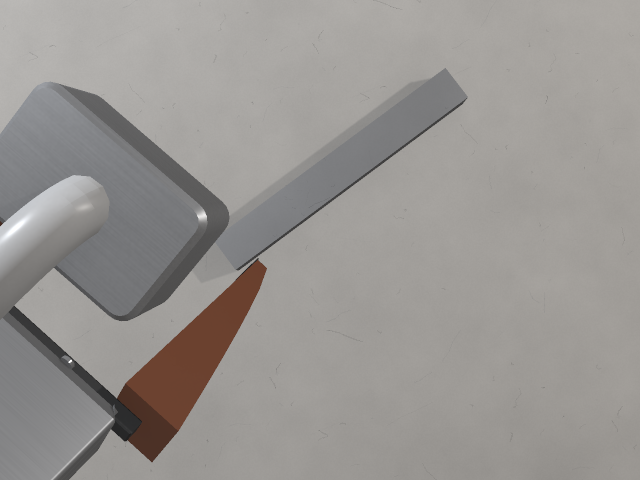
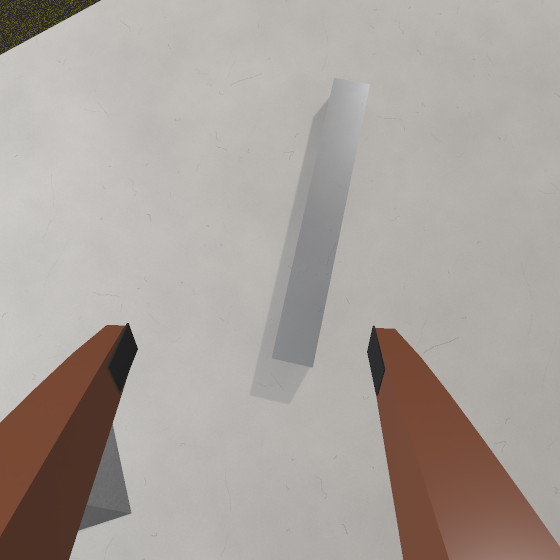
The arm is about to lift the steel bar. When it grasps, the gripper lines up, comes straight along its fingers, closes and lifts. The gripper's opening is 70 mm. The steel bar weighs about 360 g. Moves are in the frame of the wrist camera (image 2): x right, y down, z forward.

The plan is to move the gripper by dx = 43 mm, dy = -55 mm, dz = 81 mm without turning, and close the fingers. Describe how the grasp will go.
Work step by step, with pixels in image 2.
Open fingertips: [278, 206] and [416, 206]
Their height above the table: 16 mm
Way in: clear.
The fingers overlap it by 4 mm from their tips.
Width at the pads: 20 mm
Once gripped, the pads press on it about 10° from head-on.
Weight: about 360 g
Center of mass: [322, 216]
The pads can hold that.
Answer: It's held firmly, and lifts cleanly.

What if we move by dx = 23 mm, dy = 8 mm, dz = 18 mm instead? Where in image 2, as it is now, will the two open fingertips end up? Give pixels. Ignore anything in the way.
[220, 351] and [424, 354]

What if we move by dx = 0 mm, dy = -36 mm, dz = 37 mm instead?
[169, 230] and [347, 232]

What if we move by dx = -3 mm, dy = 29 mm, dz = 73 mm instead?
[185, 373] and [328, 375]

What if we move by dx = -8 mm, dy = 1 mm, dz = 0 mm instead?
[107, 340] and [342, 343]
